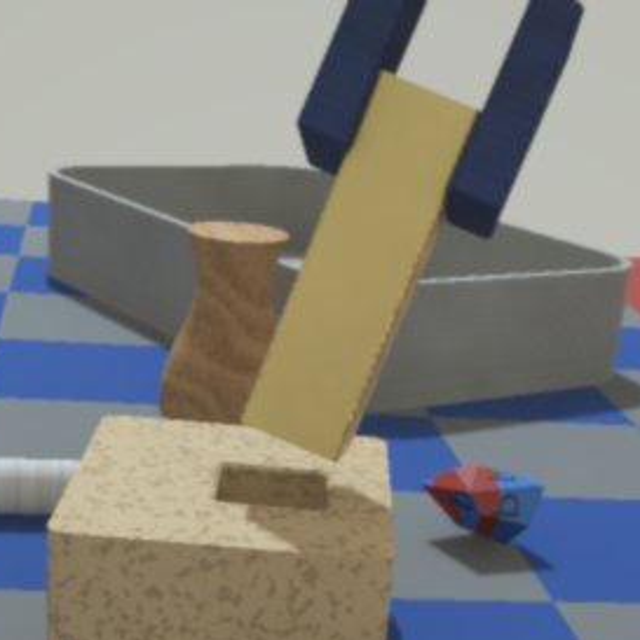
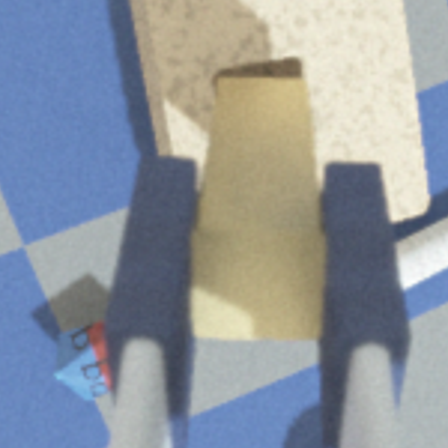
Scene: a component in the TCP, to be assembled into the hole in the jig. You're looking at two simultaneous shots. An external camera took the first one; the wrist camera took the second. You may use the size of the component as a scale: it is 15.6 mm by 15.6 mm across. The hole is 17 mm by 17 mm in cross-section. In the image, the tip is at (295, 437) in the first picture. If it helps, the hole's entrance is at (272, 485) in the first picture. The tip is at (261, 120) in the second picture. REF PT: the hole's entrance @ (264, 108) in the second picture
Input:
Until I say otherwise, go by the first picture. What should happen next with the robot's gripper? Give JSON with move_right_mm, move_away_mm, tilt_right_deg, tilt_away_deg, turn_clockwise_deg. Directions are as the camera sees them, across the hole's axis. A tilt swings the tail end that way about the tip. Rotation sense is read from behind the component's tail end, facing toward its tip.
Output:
{"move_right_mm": -2.8, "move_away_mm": -0.1, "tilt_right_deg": -17, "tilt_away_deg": -9, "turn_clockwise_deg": -10}
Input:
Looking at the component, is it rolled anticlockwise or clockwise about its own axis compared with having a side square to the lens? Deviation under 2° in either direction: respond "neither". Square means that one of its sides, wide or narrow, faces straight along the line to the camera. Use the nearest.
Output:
clockwise
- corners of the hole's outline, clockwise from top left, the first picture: (222, 463), (328, 472), (327, 509), (213, 500)
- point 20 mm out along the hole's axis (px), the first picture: (282, 360)
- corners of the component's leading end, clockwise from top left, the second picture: (217, 76), (308, 79), (304, 161), (217, 159)
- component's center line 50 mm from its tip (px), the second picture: (258, 271)
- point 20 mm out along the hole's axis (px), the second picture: (297, 128)
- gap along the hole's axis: 8.1 mm
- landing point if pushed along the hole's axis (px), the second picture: (250, 112)
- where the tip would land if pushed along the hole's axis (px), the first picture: (291, 486)
